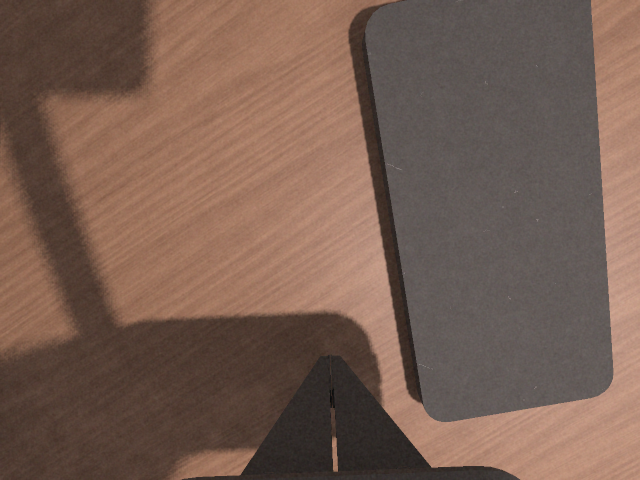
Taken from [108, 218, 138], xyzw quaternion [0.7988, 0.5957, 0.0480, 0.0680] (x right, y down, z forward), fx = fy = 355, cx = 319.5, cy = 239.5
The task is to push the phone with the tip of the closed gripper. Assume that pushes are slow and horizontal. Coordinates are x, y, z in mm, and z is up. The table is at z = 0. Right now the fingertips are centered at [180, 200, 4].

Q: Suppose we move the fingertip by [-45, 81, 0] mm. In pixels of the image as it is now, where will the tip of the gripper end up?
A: [503, 200]

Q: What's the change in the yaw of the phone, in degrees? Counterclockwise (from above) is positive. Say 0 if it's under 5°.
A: 0

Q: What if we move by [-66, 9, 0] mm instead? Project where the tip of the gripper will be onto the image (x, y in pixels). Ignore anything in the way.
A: [304, 201]

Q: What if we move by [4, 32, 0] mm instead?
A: [408, 351]
